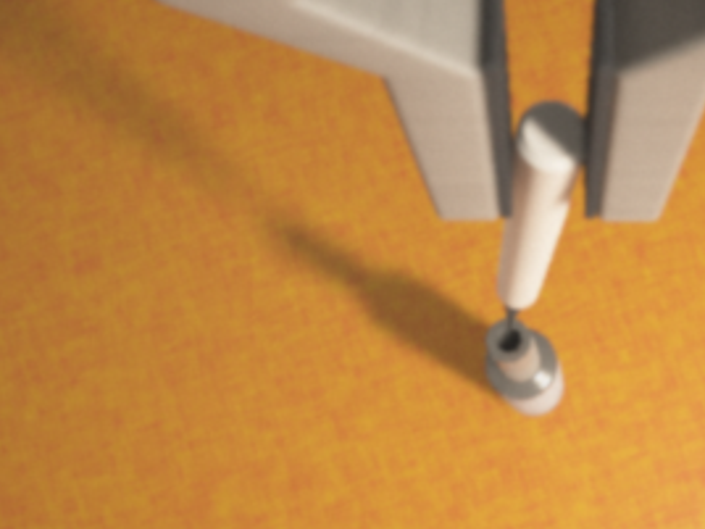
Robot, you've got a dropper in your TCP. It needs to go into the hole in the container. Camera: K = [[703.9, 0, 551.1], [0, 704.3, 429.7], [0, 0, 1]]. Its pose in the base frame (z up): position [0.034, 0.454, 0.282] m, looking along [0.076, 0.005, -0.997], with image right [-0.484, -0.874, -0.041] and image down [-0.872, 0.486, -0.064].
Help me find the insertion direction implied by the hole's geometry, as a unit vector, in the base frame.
[0.00, 0.00, -1.00]
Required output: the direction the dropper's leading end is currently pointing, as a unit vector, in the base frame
[0.07, 0.14, -0.99]
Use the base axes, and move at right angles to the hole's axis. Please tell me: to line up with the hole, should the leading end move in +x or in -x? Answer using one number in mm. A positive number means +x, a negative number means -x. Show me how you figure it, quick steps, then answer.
Move right ≈ -0.3 mm, along [-0.48, -0.87, 0.00]
Move down in the image ≈ 3.5 mm, along [-0.87, 0.48, 0.00]
x: -0.3 × -0.48 + 3.5 × -0.87 = -2.9 mm
Answer: -2.9
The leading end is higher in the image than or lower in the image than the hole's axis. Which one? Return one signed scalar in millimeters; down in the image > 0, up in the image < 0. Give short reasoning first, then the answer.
Leading end at [508, 324], hole at [508, 340]
Gap along the axis ≈ 3.2 mm
Pushed straight in, it lands at [509, 326]
Its miss has a component of 13.2 px up in the image
Scale that way ≈ 3.73 px/mm
Offset = 13.2 / 3.73 = 3.5 mm
Answer: -3.5
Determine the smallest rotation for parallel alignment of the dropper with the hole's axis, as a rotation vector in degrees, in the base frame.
[-8, 4, 0]
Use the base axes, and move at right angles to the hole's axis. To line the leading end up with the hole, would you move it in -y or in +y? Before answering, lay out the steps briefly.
Move right ≈ -0.3 mm, along [-0.48, -0.87, 0.00]
Move down in the image ≈ 3.5 mm, along [-0.87, 0.48, 0.00]
y: -0.3 × -0.87 + 3.5 × 0.48 = 1.9 mm
Answer: +y
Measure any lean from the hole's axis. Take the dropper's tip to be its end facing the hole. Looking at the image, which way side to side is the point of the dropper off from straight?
Left
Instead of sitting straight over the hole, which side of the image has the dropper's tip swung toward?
Left
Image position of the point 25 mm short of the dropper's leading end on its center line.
[514, 300]
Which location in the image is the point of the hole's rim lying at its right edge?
[521, 340]
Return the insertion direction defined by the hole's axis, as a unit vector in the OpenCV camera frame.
[0.04, 0.06, 1.00]
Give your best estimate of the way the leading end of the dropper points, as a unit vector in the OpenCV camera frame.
[-0.11, 0.07, 0.99]
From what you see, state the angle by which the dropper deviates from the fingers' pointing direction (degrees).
13°
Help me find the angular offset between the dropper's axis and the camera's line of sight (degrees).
13°
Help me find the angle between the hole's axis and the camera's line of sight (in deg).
12°
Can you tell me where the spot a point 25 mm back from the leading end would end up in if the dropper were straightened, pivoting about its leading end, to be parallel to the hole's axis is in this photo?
[497, 300]
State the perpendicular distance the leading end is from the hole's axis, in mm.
3.6 mm
